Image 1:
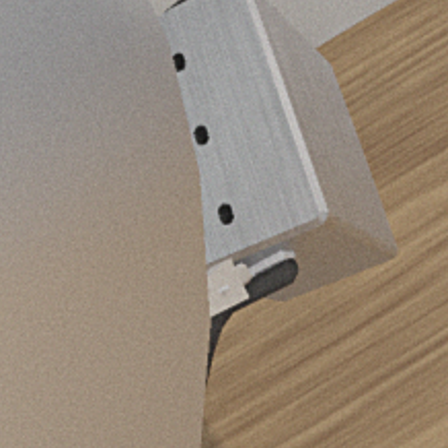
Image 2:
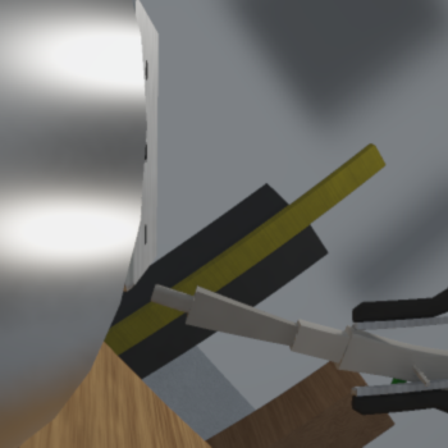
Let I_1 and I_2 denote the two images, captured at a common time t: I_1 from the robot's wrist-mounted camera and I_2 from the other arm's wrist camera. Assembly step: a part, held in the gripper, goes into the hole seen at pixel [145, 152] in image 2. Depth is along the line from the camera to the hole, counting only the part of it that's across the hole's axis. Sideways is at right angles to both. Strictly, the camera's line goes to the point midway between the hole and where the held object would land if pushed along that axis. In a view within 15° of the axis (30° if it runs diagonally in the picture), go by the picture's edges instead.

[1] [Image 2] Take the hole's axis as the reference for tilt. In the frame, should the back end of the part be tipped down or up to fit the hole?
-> up

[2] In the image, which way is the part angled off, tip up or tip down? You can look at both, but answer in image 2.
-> Tip up

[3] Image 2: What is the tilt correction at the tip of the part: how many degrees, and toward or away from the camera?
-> 4° away from the camera

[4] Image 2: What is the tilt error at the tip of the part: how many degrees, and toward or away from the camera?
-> 4° toward the camera

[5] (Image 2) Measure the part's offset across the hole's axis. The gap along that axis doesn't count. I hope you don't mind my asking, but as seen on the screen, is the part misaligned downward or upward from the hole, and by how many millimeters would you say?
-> Downward, 28 mm
